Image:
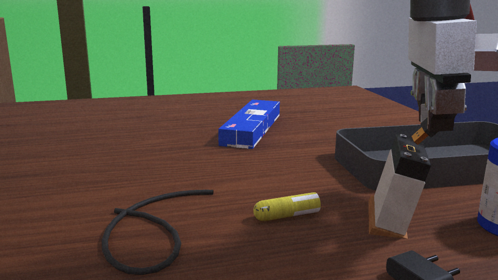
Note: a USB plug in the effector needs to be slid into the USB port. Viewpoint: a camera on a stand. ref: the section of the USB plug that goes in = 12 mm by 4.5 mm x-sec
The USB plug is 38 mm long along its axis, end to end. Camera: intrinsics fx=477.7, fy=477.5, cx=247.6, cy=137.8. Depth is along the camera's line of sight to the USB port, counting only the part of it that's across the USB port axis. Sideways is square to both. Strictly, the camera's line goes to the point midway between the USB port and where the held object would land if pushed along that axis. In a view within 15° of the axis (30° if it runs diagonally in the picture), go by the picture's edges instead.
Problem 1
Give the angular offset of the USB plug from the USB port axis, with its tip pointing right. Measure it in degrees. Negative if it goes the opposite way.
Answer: -27

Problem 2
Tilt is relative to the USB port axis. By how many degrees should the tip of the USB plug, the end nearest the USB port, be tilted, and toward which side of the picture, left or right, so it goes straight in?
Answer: 27° to the right

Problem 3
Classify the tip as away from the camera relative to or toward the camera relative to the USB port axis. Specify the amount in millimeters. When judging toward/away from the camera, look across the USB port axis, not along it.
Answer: Unclear from this view: probably between 15.0 mm toward and 2.0 mm toward. I'd look again from closer, or from another side.

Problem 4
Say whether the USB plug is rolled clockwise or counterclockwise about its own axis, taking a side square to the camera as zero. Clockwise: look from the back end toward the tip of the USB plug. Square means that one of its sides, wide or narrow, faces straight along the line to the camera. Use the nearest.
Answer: Counterclockwise

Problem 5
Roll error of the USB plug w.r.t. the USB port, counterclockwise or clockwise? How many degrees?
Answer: Hard to tell from this view: probably between 5 degrees clockwise and 26 degrees counterclockwise. A closer look or another angle would help.
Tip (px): (414, 140)
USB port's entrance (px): (410, 148)
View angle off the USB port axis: 74 degrees
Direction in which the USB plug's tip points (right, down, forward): [-0.63, 0.68, 0.38]
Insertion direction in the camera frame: [-0.21, 0.91, 0.34]
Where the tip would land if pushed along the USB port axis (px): (411, 150)
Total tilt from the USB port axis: 28 degrees
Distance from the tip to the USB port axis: 4.9 mm
